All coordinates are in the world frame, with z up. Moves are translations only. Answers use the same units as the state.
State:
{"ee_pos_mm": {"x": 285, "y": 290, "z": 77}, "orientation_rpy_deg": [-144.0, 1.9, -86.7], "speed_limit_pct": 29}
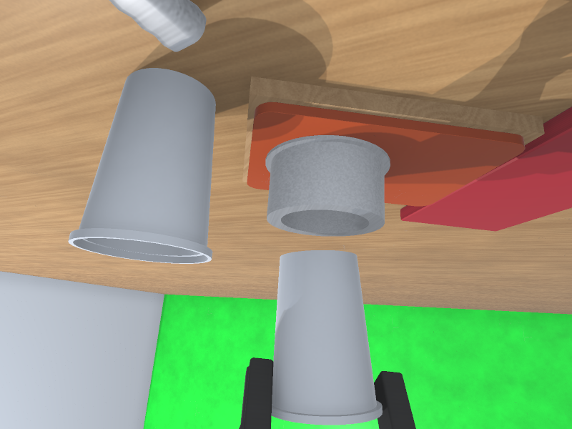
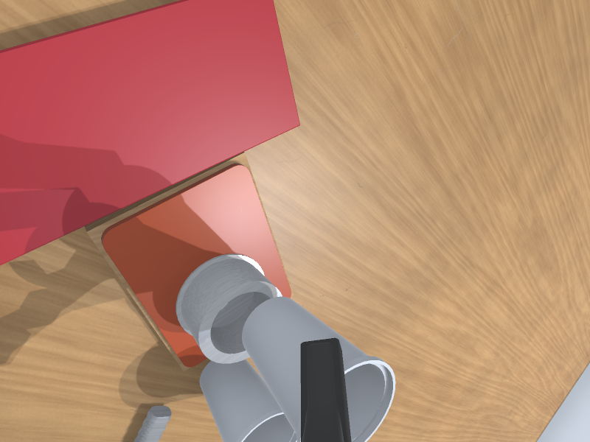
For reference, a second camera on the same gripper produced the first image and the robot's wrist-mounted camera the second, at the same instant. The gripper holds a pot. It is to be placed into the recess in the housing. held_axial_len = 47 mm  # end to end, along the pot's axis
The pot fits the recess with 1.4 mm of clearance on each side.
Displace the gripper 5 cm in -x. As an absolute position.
{"x": 235, "y": 290, "z": 77}
